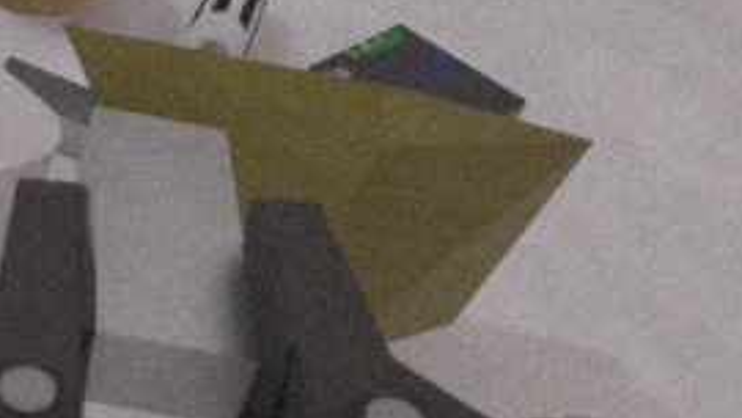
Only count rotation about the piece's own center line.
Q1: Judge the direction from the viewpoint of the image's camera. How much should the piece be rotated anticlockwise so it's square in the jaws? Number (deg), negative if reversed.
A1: 7
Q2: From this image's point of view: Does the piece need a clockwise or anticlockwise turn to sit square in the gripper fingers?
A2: anticlockwise
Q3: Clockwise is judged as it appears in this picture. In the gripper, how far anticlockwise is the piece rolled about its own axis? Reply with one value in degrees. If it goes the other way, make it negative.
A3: -7
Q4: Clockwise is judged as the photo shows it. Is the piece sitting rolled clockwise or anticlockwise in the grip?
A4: clockwise
